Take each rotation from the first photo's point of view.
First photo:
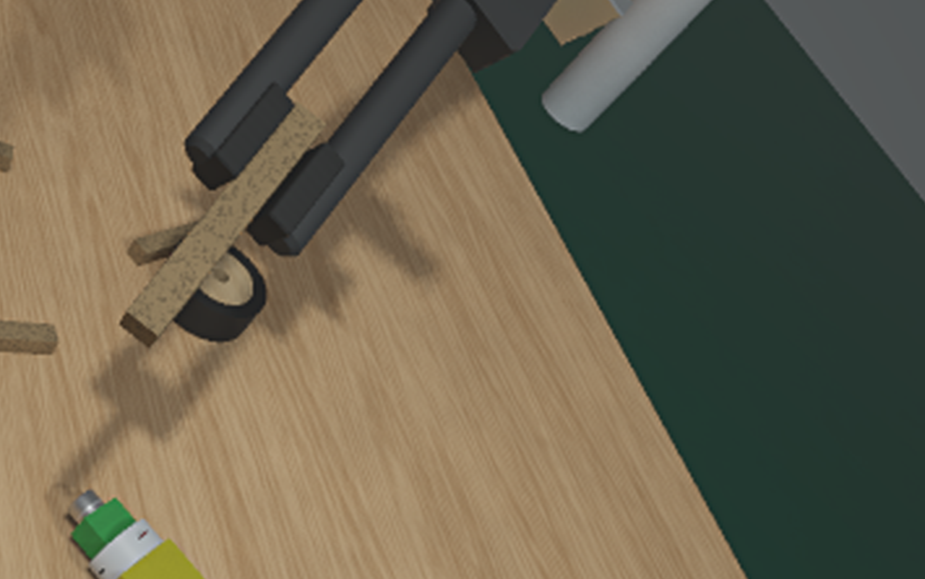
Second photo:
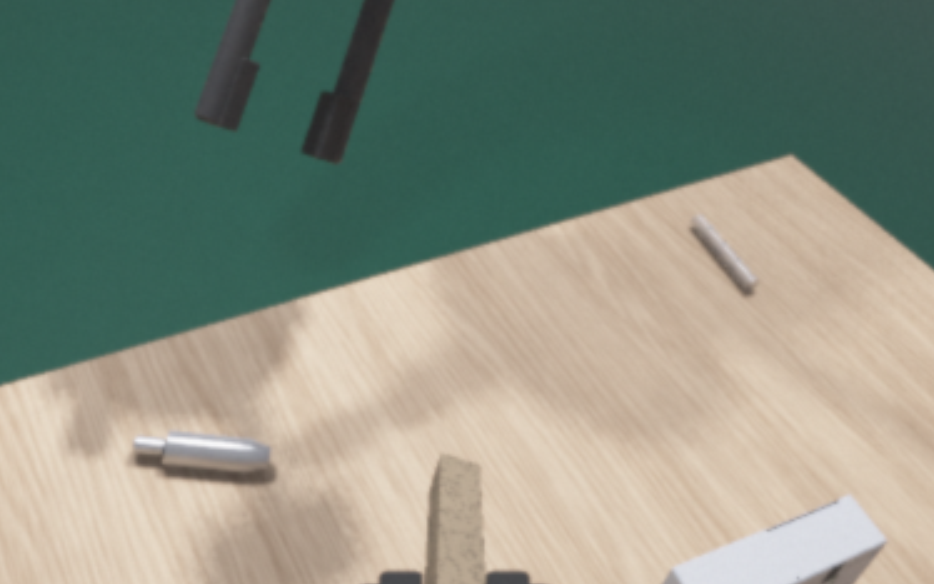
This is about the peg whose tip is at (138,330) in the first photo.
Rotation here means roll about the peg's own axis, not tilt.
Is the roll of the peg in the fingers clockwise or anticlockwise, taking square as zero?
anticlockwise
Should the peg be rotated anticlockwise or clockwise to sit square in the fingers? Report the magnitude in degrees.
17.7° clockwise
